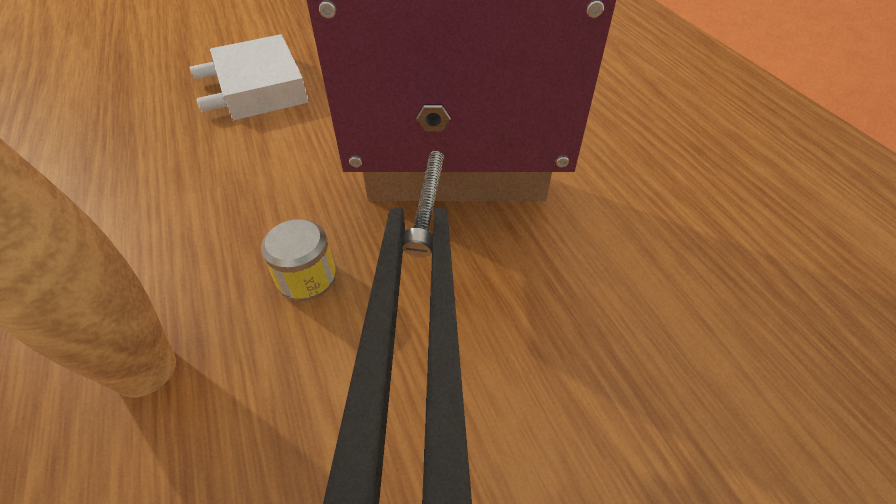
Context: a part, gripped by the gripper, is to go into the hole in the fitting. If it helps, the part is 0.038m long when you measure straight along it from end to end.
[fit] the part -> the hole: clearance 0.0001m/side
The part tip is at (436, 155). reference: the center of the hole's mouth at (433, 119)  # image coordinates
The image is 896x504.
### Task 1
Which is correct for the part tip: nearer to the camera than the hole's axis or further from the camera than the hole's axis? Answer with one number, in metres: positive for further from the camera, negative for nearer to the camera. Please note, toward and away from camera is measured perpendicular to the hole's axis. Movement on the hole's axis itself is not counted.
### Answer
0.0093

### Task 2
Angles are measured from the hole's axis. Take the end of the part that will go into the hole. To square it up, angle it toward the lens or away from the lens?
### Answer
Away from the lens

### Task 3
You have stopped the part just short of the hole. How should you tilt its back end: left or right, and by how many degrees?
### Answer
Right, 8°

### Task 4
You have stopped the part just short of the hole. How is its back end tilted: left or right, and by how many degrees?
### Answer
Left, 8°

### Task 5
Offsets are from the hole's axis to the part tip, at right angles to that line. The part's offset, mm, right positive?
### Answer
1.6 mm
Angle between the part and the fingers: 15°
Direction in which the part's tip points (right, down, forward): [0.15, -0.85, 0.51]
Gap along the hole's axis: 0.0069 m
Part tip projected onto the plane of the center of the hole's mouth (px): (437, 142)
